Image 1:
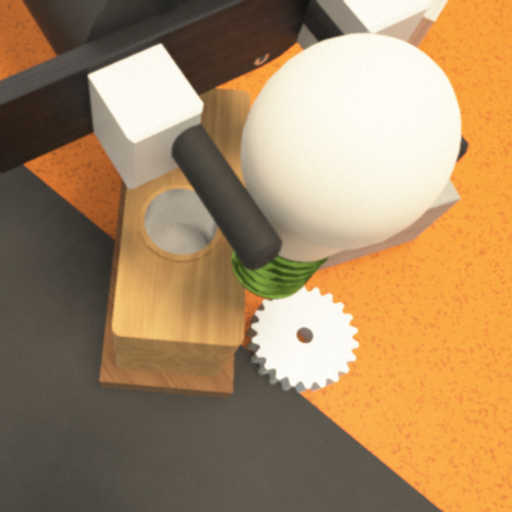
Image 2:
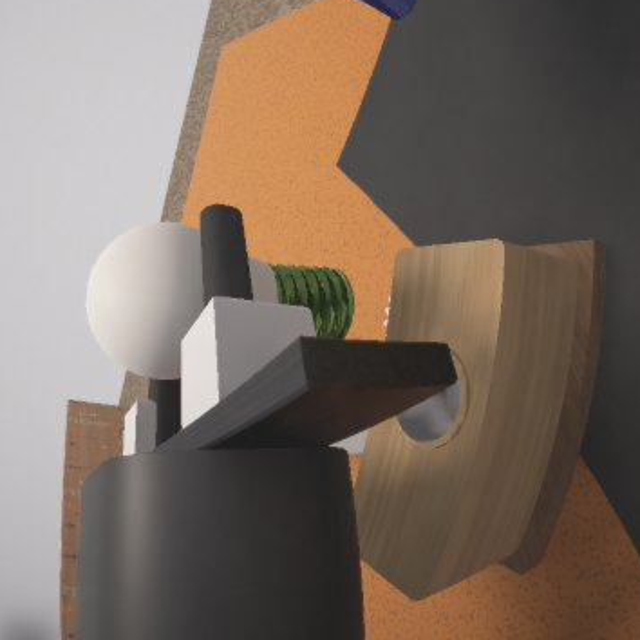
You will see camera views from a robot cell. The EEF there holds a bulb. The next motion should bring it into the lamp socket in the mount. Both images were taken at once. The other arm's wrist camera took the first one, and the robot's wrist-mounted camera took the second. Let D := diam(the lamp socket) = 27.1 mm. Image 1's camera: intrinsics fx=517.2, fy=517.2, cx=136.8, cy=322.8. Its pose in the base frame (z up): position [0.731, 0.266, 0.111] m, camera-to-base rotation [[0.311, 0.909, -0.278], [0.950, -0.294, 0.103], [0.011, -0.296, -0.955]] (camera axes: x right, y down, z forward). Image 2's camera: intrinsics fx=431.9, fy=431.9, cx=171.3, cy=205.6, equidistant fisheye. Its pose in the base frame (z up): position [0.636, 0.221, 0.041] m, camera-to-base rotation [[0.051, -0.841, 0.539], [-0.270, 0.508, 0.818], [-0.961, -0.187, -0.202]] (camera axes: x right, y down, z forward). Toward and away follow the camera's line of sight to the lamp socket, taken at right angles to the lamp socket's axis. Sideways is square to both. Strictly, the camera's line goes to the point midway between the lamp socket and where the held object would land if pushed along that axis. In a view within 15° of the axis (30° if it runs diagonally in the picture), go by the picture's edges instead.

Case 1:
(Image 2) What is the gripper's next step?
Tilt the bulb's rear end 4 degrees toward the top of the picture and 3 degrees toward the viewer, pivoting on its leading end. Move the bulb 26.9 mm toward the bottom of the picture and 24.6 mm toward the viewer. Then guide it straight in.
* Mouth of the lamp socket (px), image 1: (181, 220)
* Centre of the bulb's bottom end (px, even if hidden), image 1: (269, 264)
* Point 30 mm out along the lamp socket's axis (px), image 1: (189, 174)
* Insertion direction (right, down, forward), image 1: [-0.01, 0.30, 0.95]
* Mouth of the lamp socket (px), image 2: (425, 397)
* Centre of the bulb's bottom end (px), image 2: (333, 307)
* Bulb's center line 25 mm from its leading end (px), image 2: (262, 305)
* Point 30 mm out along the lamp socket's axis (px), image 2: (347, 402)
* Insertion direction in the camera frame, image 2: [0.96, 0.19, 0.20]
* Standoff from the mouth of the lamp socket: 19.7 mm
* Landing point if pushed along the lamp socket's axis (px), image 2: (379, 311)
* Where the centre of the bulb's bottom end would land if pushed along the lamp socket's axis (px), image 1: (255, 287)

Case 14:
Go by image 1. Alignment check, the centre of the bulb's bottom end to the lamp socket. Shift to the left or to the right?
Left

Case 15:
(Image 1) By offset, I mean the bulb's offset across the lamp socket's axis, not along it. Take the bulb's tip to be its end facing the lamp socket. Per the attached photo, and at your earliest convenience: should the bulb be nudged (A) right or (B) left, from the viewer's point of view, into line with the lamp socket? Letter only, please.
B
